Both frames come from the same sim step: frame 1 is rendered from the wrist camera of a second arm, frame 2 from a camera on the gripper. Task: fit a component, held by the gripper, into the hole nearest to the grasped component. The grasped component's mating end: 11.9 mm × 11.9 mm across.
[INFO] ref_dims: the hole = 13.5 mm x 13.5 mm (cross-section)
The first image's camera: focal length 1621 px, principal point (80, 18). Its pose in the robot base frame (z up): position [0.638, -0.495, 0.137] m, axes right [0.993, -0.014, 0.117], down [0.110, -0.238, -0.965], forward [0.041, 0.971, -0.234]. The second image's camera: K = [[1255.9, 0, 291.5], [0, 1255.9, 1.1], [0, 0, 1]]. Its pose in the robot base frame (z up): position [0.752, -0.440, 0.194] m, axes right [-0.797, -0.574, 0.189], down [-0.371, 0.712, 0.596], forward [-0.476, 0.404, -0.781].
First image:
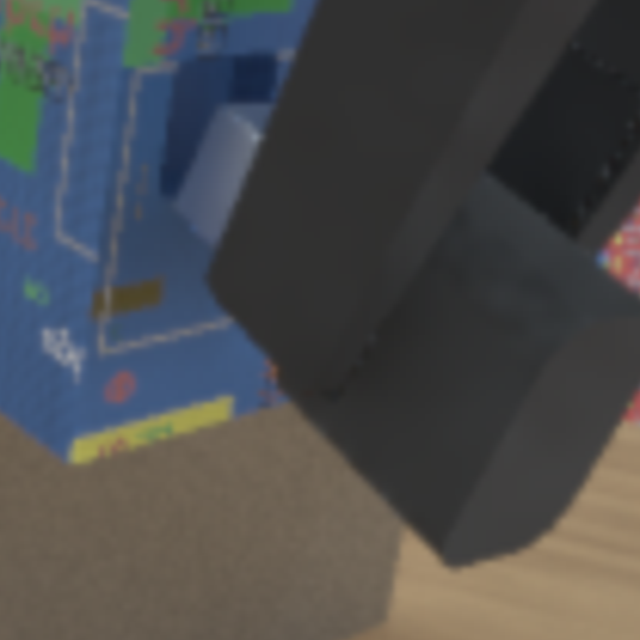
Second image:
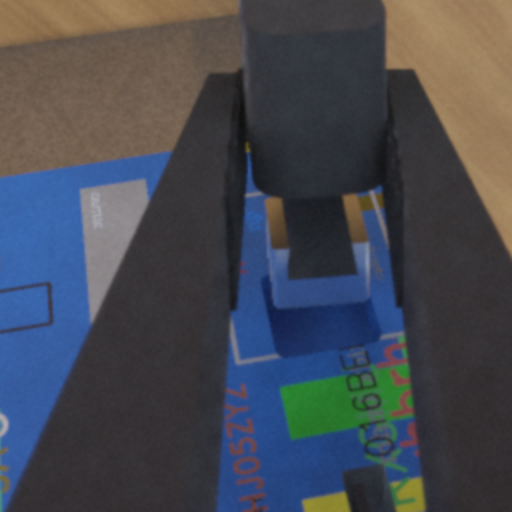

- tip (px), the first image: (241, 153)
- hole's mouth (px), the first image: (219, 123)
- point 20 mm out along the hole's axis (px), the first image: (380, 195)
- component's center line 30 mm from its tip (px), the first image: (466, 360)
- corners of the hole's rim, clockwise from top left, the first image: (175, 60), (281, 50), (260, 182), (156, 199)
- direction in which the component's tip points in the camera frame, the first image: [-0.53, -0.49, 0.69]
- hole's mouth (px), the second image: (319, 307)
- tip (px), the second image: (317, 278)
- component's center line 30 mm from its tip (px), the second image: (310, 66)
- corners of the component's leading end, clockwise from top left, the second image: (269, 257), (354, 250), (367, 301), (276, 309)
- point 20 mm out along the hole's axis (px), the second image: (317, 198)
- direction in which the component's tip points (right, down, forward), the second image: [0.03, 0.92, 0.39]
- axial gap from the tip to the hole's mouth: 3 mm
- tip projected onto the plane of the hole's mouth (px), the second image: (317, 296)
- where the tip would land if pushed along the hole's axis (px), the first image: (216, 142)
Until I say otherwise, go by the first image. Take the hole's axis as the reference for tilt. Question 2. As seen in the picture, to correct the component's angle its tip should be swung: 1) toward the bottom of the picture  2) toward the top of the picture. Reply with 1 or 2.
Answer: 1
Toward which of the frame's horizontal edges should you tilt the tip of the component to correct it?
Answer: Toward the bottom edge
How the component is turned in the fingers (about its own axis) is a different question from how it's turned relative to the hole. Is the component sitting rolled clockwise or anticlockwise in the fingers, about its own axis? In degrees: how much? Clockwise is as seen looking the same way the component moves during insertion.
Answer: anticlockwise, 6°
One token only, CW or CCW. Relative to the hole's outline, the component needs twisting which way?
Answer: CCW
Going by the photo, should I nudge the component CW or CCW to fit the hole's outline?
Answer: Nudge it 5° CCW.
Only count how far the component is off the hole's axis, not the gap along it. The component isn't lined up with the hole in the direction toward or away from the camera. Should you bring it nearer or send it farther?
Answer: Nearer
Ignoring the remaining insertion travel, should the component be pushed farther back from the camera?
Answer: No.
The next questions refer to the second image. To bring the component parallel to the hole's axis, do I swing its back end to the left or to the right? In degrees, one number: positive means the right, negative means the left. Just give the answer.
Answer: 0
